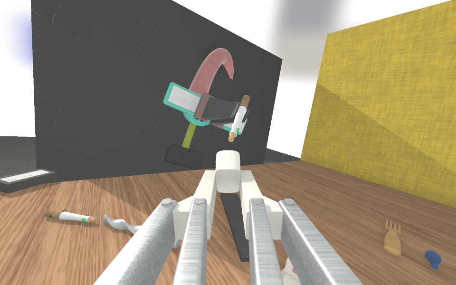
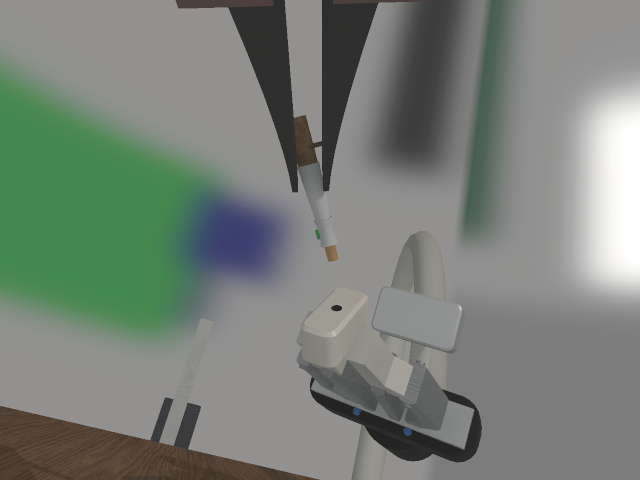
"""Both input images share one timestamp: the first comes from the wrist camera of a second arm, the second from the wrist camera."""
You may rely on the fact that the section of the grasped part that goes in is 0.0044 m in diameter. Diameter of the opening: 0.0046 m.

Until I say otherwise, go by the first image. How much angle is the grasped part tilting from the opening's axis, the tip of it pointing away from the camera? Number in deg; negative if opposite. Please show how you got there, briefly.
Tip at (230, 140)
50 mm back along its center line: (244, 102)
If it were straight, that would be at (230, 103)
The difference has a component of 2.4 px towards the camera
At about 0.81 px/mm, that's 2.4 / 0.81 = 3.0 mm
Its back end leans asin(3.0 / 50) = 3° that way, so its tip points away from the camera
=> 3

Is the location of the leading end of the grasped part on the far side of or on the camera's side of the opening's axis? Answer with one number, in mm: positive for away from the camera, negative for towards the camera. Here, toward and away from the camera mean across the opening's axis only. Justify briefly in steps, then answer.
The first image: tip at (230, 140), opening at (227, 163)
The second image: tip at (333, 259), opening at (336, 308)
Let g be the gap along the axis, d the offset away from the first image's camera, and s the offset to the right in the first image
s ≈ 2.7 mm
In the first image it looks 18.8 mm out along the axis: 0.84 g - 0.55 d + 0.01 s = 18.8
In the second image it looks -1.0 mm across the axis (right is positive): -0.48 d - 0.88 s = -1.0
Solving: g = 20.5 mm, d = -2.9 mm
=> -2.9

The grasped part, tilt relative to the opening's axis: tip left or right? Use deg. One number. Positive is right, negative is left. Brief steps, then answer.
Tip at (230, 140)
50 mm back along its center line: (244, 102)
If it were straight, that would be at (230, 103)
The difference has a component of 14.6 px right
At about 0.99 px/mm, that's 14.6 / 0.99 = 14.7 mm
Its back end leans asin(14.7 / 50) = 17° that way, so its tip points left
=> -17

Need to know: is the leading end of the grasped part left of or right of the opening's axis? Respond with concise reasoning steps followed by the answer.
Tip at (230, 140), opening at (227, 163)
Gap along the axis ≈ 20.5 mm
Pushed straight in, it lands at (230, 161)
Its miss has a component of 3.6 px right
Scale that way ≈ 1.31 px/mm
Offset = 3.6 / 1.31 = 2.7 mm
=> right

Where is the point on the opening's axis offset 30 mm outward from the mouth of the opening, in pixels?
(227, 134)

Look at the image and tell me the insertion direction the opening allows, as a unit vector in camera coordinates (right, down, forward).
[0.00, 0.77, -0.64]

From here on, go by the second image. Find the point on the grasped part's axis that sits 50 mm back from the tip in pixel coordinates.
(300, 136)

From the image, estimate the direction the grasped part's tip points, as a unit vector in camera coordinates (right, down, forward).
[0.25, 0.94, 0.22]

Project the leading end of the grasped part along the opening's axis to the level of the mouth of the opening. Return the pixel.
(334, 303)
